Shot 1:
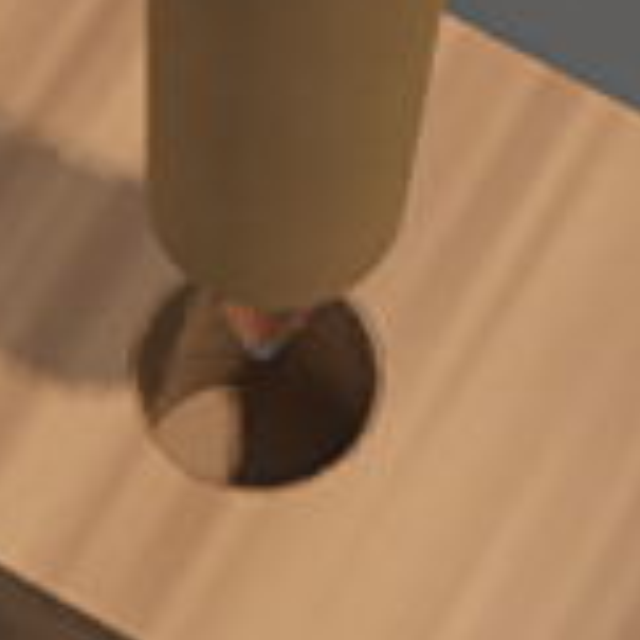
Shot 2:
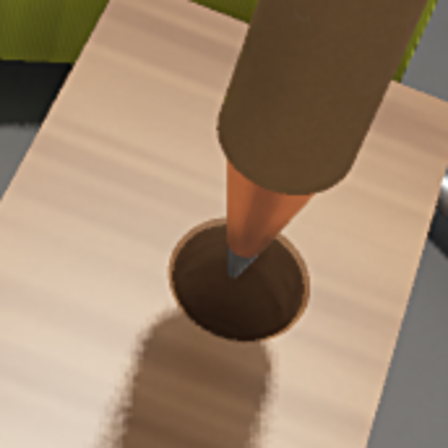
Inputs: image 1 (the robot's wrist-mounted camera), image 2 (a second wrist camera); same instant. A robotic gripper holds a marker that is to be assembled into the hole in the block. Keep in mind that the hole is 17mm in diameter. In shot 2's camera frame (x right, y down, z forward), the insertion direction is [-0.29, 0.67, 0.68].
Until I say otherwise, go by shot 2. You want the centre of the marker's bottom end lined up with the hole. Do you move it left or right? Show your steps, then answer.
Lower end at [233, 271], hole at [240, 278]
Gap along the axis ≈ 1.4 mm
Pushed straight in, it lands at [230, 277]
Its miss has a component of 8.7 px left
Scale that way ≈ 7.95 px/mm
Offset = 8.7 / 7.95 = 1.1 mm
=> right
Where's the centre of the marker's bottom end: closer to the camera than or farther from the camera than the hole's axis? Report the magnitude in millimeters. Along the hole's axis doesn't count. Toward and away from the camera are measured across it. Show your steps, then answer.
Shot 2: lower end at [233, 271], hole at [240, 278]
Shot 1: lower end at [260, 348], hole at [257, 371]
Let g be the gap along the axis, d the offset away from shot 2's camera, and s the offset to the right in shot 2
s ≈ -1.1 mm
In shot 2 it looks 0.4 mm out along the axis: 0.56 g + 0.83 d = 0.4
In shot 1 it looks 0.1 mm across the axis (right is positive): 0.9 d - 0.43 s = 0.1
Solving: g = 1.3 mm, d = -0.4 mm
=> 0.4 mm closer
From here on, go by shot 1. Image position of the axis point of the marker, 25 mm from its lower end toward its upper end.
[273, 211]
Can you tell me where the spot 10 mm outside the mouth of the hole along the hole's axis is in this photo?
[262, 321]
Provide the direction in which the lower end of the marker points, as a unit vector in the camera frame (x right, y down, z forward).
[0.02, 0.37, 0.93]
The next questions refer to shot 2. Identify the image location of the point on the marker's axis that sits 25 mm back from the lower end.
[279, 155]
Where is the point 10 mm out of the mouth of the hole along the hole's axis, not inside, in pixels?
[257, 234]
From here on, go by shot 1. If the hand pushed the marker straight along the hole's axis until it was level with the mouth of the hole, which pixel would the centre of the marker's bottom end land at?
[259, 355]
